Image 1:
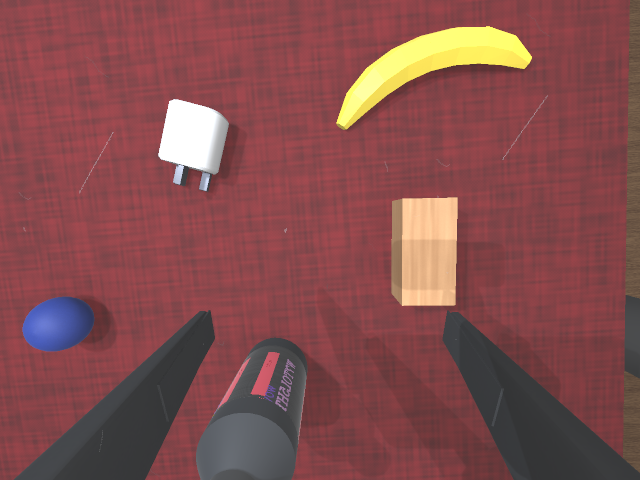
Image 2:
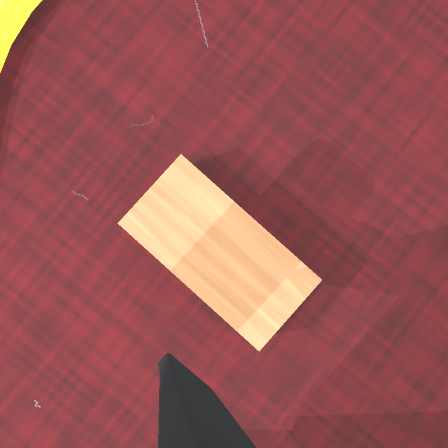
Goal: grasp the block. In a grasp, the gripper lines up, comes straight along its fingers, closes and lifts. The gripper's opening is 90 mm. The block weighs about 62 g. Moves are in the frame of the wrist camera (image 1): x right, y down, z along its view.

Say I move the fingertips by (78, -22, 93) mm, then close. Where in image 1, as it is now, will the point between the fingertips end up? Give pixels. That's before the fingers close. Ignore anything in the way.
(433, 255)

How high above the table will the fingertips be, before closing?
37 mm

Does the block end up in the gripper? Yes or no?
No

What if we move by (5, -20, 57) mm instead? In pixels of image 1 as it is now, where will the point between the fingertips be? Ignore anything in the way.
(333, 261)

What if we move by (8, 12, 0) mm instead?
(349, 356)

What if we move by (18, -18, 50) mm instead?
(357, 267)

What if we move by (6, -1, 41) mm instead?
(337, 299)

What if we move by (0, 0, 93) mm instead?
(324, 285)

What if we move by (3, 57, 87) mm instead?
(328, 369)

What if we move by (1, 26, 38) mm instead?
(328, 352)

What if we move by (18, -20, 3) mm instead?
(372, 272)
